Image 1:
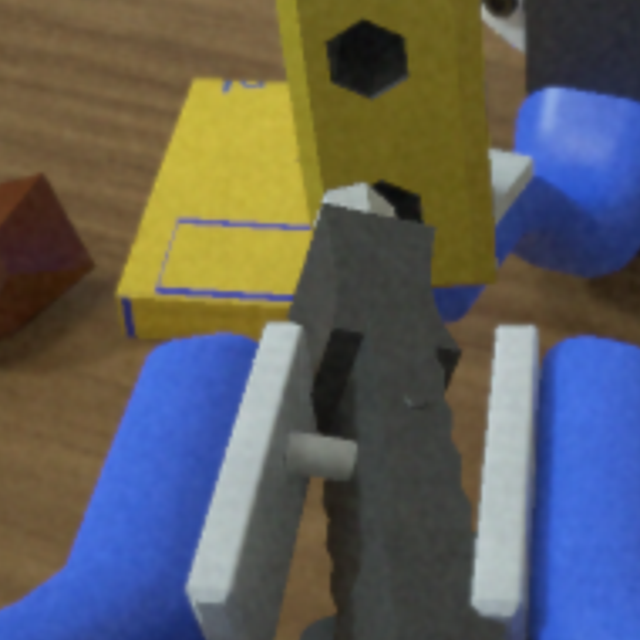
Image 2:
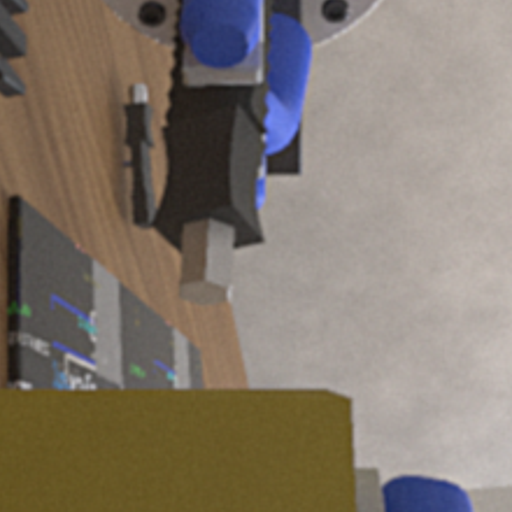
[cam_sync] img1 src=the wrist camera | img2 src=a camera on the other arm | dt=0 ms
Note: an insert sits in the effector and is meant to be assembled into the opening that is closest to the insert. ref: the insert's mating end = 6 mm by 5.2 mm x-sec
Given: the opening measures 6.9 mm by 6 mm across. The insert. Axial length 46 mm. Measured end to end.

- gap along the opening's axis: 15 mm

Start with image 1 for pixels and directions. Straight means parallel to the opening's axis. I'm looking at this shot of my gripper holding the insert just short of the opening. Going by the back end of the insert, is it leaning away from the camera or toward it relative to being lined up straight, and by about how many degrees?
Toward the camera, 2°

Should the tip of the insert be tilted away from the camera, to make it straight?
No

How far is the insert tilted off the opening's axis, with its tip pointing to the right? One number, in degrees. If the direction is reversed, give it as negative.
-7

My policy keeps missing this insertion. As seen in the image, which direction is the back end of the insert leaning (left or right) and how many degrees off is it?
Right, 7 degrees
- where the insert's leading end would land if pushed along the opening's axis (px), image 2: (197, 430)
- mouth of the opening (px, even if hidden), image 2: (247, 427)
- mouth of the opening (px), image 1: (367, 60)
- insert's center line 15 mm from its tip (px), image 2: (212, 172)
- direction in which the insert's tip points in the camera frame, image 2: [-0.01, 0.91, -0.41]
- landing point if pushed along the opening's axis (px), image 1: (367, 109)
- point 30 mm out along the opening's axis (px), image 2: (252, 181)
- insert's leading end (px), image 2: (204, 293)
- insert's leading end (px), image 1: (353, 215)

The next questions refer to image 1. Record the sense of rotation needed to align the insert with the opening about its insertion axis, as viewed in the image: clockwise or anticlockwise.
anticlockwise

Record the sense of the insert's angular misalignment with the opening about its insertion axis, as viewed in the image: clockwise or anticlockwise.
clockwise

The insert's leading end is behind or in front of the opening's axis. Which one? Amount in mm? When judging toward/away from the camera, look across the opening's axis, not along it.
5 mm behind

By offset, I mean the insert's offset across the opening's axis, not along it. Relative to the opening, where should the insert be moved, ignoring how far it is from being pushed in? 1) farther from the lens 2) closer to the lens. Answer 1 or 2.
2
